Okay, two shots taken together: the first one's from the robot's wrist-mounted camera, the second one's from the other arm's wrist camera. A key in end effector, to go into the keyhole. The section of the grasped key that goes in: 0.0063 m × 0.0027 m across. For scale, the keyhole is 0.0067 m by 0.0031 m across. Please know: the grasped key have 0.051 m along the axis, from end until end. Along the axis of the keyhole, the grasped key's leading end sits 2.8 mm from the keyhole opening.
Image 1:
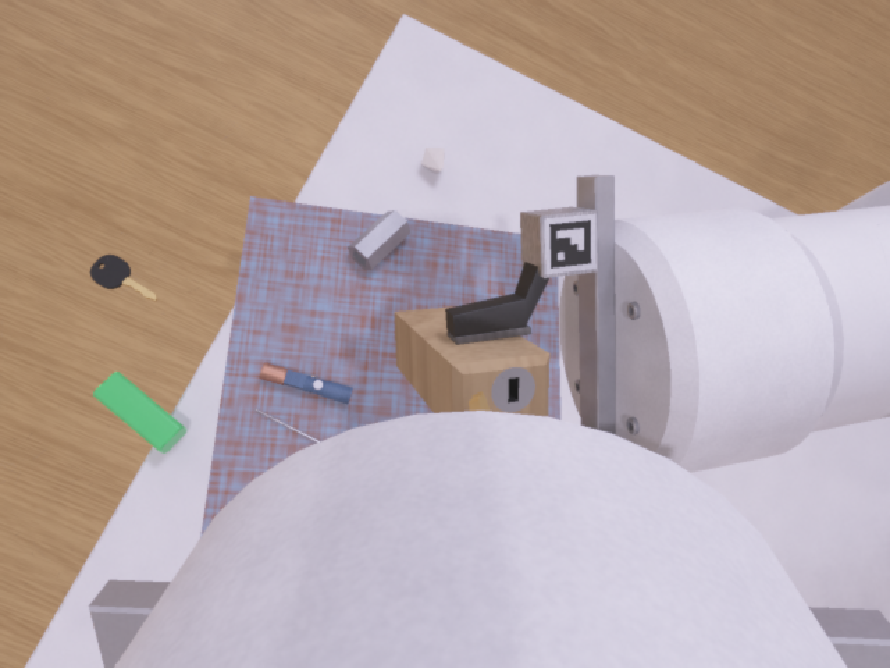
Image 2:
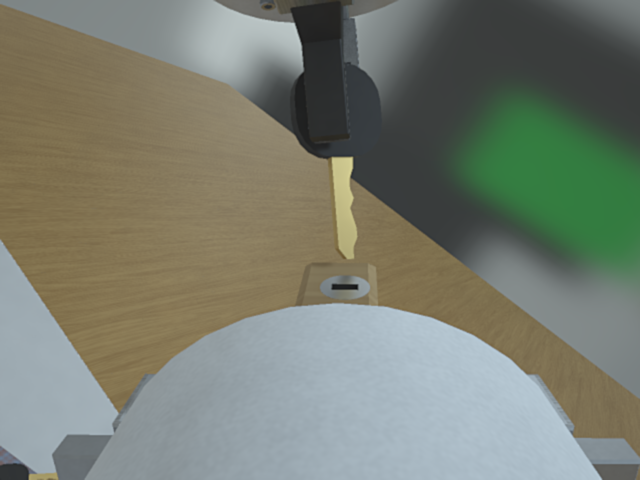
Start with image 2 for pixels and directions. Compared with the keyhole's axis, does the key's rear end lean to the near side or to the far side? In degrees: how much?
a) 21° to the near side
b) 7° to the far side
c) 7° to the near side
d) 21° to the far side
d
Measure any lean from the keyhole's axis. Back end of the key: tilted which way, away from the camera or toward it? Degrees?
Away from the camera, 21°
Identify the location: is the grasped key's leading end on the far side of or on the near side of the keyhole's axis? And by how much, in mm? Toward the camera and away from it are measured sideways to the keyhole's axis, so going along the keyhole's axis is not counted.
far side, 10.5 mm
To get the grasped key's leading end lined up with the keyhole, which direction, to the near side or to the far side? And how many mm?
near side, 10.5 mm
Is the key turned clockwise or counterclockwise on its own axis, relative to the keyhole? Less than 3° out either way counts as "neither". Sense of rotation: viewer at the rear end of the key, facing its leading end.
counterclockwise
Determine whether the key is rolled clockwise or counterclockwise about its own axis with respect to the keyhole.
counterclockwise
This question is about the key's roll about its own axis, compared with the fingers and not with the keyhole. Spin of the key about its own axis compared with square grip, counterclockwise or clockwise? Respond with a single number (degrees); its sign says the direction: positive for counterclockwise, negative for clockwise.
+28
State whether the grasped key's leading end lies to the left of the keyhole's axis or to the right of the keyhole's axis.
right
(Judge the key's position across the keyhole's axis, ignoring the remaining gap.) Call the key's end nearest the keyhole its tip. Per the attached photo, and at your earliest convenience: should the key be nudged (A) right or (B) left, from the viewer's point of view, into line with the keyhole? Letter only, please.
B
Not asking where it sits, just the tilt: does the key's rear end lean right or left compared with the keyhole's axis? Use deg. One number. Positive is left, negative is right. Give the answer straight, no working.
+4
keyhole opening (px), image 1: [513, 389]
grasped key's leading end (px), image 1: [479, 396]
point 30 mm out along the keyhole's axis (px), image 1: [569, 435]
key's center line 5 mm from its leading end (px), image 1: [478, 405]
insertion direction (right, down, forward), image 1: [-0.30, -0.24, 0.92]
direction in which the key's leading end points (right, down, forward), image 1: [0.06, -0.34, 0.94]
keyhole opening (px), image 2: [344, 287]
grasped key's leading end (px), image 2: [348, 258]
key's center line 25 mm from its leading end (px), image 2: [341, 164]
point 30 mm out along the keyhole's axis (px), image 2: [344, 166]
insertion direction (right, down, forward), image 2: [0.03, 0.92, 0.39]
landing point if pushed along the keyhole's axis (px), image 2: [348, 268]
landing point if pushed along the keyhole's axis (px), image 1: [475, 392]
